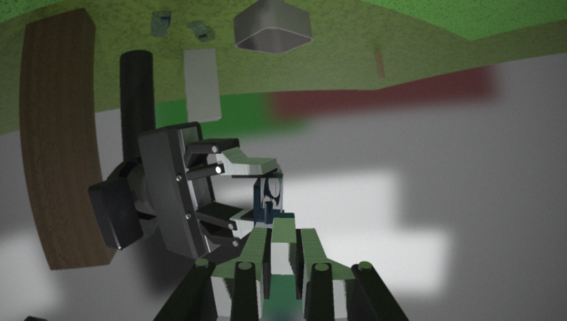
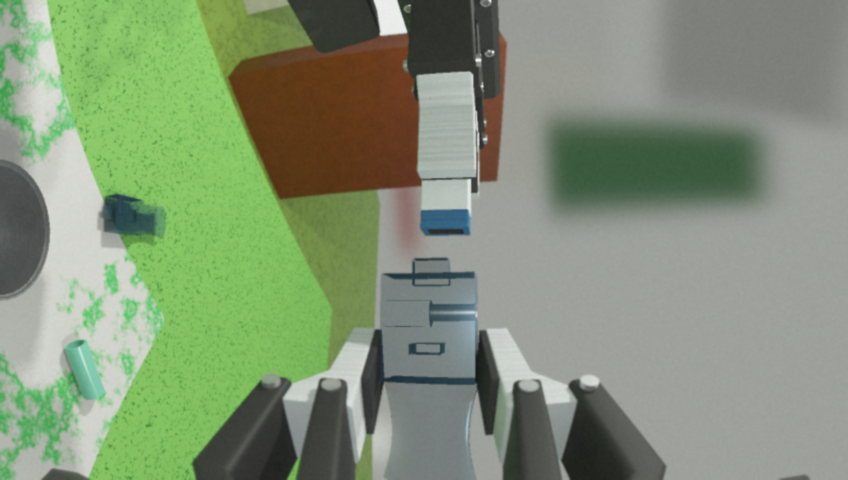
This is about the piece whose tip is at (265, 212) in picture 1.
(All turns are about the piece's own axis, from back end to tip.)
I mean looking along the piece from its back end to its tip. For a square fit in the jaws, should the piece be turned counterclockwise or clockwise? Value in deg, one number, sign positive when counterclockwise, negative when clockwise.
-10
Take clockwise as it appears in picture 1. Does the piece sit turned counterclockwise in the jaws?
No
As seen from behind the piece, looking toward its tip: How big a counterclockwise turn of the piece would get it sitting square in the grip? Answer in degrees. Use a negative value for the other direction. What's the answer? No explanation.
-10
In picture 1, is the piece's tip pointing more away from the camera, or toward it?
Toward
